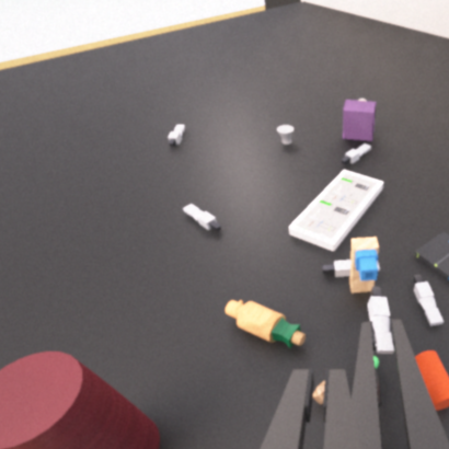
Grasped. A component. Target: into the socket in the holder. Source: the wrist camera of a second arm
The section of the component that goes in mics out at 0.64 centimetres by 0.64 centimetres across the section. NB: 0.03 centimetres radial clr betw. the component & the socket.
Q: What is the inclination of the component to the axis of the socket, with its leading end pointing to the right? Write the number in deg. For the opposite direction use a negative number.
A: 2
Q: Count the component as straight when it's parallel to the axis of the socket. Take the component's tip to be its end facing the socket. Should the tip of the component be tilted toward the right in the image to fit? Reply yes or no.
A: no
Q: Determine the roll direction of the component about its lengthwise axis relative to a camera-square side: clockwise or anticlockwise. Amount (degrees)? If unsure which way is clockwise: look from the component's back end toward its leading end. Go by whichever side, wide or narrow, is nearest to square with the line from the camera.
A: Can't tell exactly from this view: probably between 60° clockwise and 11° clockwise. I'd look again from closer, or from another side.
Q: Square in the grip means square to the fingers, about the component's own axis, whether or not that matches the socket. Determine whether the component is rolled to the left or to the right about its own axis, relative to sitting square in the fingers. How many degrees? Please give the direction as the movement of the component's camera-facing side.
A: Unclear from this view: probably between 13° right and 62° right. A closer look or another angle would help.
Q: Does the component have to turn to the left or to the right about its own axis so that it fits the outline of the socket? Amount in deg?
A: Hard to tell from this view: probably between 26° left and 23° right. I'd look again from closer, or from another side.
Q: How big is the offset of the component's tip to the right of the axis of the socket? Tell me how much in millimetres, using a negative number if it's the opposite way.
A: 1.9
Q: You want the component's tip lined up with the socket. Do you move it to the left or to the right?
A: left
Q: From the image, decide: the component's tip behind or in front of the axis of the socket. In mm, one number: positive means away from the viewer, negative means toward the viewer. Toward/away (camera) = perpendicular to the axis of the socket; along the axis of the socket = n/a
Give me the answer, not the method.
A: -1.5
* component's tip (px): [374, 288]
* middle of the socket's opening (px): [369, 275]
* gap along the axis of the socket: 15.1 mm
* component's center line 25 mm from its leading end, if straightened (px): [380, 315]
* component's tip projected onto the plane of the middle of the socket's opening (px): [371, 273]
